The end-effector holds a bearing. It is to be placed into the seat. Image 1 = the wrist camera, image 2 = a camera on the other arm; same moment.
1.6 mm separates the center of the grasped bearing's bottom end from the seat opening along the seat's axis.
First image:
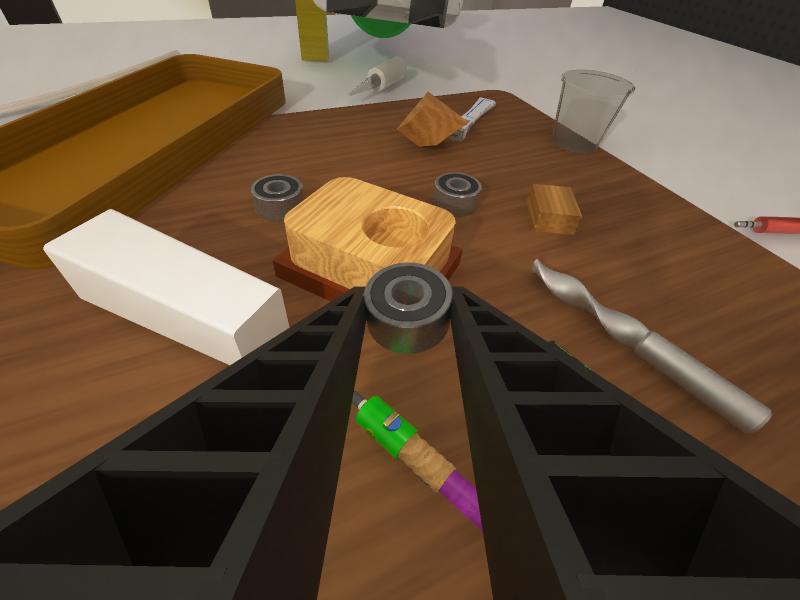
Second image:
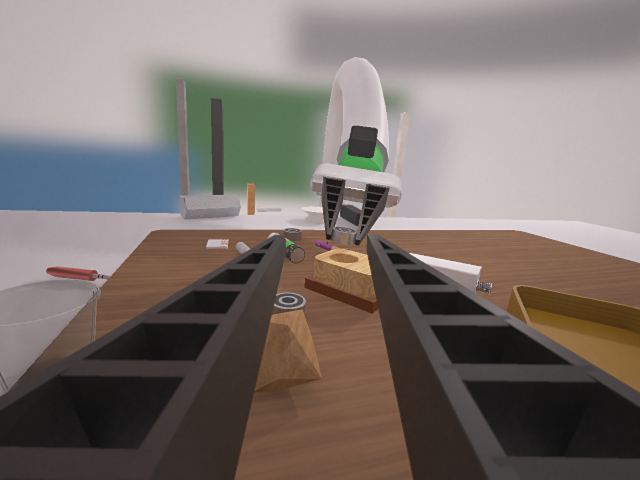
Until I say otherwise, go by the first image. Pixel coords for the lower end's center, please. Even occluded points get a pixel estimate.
(408, 319)
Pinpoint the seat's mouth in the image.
(395, 225)
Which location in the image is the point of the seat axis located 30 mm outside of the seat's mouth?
(400, 154)
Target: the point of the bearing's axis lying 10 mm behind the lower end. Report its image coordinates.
(408, 297)
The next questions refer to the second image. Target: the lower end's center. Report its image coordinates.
(342, 241)
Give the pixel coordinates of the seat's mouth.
(343, 257)
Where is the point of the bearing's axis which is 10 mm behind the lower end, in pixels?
(344, 231)
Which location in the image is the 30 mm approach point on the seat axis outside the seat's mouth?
(347, 224)
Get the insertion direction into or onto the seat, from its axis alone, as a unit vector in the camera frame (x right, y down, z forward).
[-0.07, 0.96, 0.26]
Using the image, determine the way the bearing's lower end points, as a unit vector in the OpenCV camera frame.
[-0.16, 0.96, 0.25]
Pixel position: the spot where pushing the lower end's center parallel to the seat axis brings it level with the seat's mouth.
(342, 242)
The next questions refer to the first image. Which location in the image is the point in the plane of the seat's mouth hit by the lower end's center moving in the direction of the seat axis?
(407, 322)
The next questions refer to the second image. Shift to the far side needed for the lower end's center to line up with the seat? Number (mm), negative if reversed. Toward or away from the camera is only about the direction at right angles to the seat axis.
-50.0
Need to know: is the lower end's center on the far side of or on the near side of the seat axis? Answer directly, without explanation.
Far side
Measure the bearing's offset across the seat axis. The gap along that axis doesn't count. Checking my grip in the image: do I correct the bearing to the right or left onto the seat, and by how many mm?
Right, 2.3 mm
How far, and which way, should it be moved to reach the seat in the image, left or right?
2.3 mm right
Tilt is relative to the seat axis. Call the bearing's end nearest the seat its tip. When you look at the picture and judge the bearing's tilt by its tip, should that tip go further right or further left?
The tip should go further right.
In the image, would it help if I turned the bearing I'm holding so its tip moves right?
Yes
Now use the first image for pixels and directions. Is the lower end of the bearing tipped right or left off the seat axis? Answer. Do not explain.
Right
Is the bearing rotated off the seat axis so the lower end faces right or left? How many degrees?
Right, 4.5 deg
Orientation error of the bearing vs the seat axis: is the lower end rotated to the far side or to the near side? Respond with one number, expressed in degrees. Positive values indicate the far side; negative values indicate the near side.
1.6
